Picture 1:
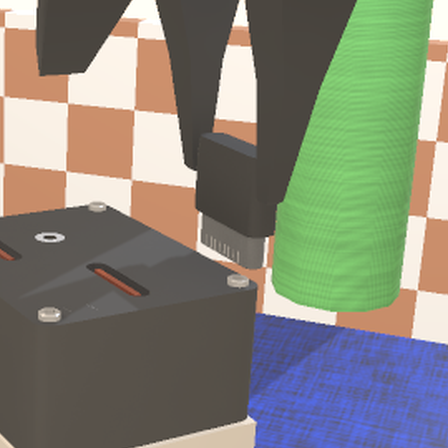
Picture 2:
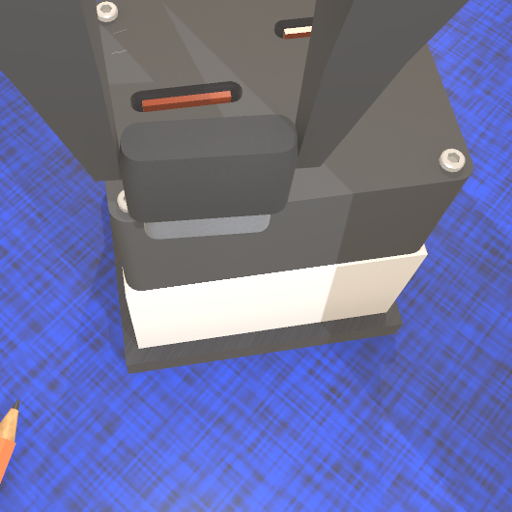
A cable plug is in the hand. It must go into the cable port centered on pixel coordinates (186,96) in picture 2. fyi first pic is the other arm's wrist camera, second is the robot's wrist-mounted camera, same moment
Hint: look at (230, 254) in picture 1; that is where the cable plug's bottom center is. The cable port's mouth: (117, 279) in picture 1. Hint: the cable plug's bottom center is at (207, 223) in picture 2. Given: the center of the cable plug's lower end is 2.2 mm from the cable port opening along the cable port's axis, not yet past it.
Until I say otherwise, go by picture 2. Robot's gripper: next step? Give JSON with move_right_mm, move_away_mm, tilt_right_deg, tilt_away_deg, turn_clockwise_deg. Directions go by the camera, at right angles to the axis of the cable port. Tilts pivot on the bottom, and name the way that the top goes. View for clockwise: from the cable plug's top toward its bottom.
{"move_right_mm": -5.0, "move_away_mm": 39.2, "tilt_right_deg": 0, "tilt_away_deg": 0, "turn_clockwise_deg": -4}
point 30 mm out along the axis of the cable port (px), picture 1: (121, 179)
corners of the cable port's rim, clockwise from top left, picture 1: (81, 265), (102, 261), (154, 293), (133, 297)
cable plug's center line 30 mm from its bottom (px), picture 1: (237, 158)
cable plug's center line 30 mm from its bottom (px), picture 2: (209, 149)
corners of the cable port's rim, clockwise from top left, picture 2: (129, 92), (239, 80), (244, 101), (132, 113)
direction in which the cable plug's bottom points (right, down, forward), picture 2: [-0.03, 0.42, 0.91]
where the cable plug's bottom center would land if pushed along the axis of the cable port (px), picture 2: (206, 228)
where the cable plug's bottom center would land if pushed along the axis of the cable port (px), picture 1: (230, 261)
